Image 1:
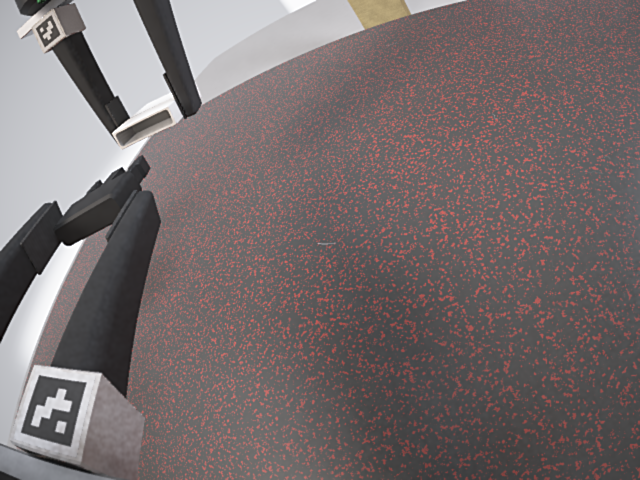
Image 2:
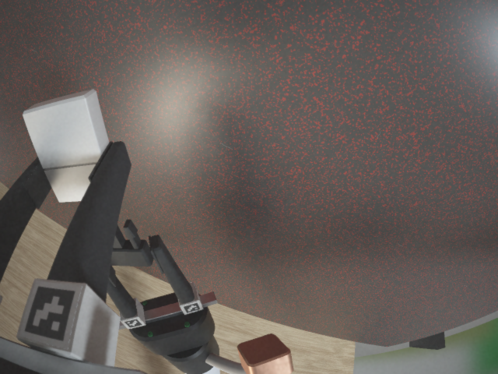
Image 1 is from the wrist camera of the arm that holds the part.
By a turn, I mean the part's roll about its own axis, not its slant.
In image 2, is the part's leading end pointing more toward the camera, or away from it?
Toward
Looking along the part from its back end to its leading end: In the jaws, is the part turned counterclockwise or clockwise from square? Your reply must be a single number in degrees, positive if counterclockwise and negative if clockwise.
19.5
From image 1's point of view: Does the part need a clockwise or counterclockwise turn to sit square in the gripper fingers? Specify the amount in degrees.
19.5° clockwise
